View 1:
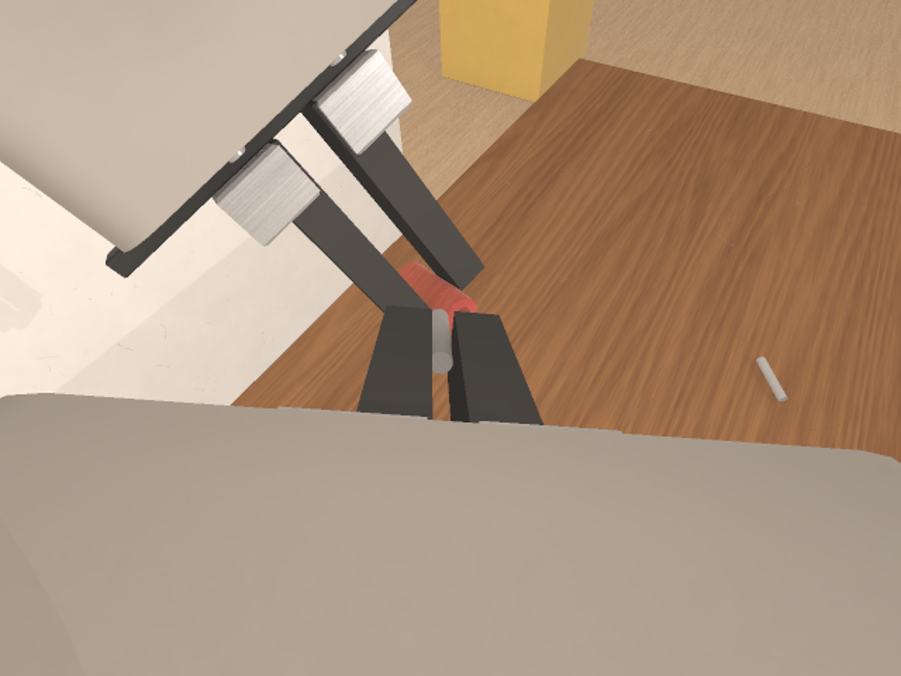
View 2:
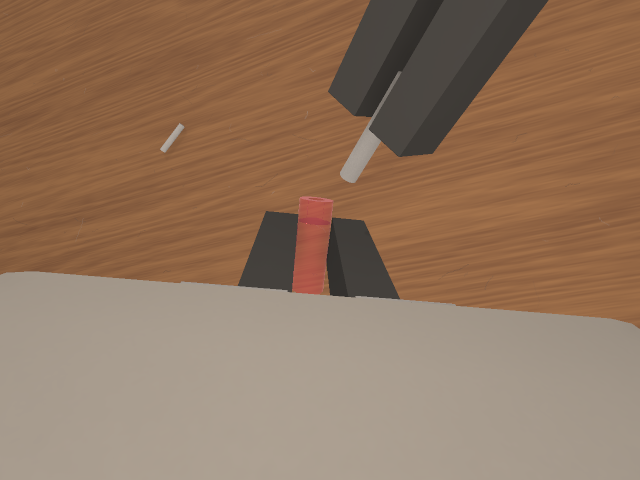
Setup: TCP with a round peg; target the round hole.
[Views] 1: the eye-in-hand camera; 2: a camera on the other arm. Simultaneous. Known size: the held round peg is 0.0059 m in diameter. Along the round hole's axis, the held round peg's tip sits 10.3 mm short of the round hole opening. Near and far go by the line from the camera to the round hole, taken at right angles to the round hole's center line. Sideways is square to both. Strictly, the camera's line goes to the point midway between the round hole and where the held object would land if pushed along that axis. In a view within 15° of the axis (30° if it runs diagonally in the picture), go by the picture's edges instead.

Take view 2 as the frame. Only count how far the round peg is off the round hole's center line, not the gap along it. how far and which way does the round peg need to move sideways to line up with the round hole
10.0 mm left
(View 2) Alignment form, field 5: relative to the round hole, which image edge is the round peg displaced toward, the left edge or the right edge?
Right edge
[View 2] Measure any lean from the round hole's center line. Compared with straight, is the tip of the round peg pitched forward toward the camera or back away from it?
The tip is pitched back away from the camera.
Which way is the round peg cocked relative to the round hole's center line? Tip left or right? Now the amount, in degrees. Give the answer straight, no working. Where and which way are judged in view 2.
left, 21°
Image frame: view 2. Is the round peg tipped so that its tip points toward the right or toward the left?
Its tip points toward the left.
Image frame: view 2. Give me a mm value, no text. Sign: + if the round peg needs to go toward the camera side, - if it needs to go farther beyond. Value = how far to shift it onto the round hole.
-16.1
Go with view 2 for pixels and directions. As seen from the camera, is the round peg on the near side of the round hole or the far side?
near
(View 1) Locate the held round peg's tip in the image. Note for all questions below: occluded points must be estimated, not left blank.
[438, 318]
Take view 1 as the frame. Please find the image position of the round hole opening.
[462, 315]
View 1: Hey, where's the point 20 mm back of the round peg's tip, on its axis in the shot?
[439, 341]
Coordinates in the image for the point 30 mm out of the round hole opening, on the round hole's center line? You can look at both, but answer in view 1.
[518, 356]
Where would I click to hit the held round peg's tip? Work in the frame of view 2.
[347, 176]
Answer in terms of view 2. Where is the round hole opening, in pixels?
[316, 199]
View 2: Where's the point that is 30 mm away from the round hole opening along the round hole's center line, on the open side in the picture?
[325, 115]
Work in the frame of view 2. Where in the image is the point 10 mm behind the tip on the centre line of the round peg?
[363, 151]
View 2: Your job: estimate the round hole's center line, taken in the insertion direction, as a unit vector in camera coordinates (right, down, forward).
[-0.10, 0.97, 0.23]
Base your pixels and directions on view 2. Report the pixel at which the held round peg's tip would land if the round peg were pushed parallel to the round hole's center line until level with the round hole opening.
[344, 208]
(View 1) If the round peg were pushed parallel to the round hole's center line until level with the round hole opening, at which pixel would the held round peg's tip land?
[421, 304]
